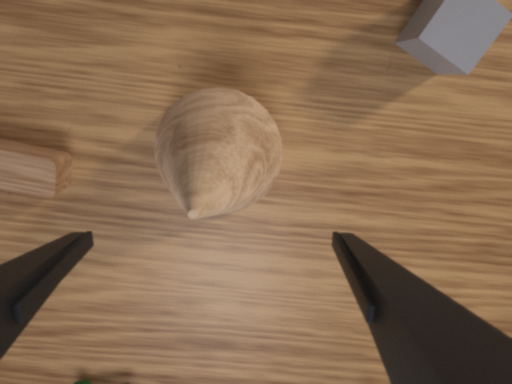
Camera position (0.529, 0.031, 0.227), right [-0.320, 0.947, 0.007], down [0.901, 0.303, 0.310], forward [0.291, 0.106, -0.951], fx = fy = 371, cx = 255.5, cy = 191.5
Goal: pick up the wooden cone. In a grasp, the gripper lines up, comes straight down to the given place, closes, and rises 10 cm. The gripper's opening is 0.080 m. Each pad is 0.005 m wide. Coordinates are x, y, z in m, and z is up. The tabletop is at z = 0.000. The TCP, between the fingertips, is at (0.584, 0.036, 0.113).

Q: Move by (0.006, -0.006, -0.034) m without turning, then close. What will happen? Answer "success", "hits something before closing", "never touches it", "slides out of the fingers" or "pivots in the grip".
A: slides out of the fingers

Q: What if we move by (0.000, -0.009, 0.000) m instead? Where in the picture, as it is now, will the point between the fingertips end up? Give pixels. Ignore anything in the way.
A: (185, 229)

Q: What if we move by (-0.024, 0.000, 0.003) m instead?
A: (234, 174)

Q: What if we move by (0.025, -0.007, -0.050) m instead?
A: (195, 234)

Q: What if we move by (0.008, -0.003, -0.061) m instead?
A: (216, 197)
